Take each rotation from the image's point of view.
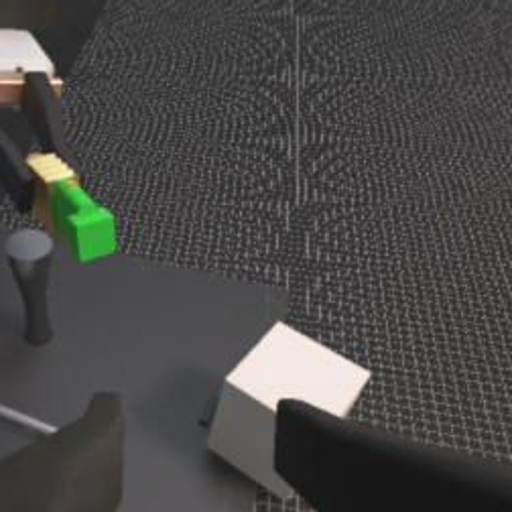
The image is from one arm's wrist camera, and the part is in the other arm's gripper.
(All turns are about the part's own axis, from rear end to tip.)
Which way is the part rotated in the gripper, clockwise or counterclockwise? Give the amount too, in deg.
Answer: 11° counterclockwise
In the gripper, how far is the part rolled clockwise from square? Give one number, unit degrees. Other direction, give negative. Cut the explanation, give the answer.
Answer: -11
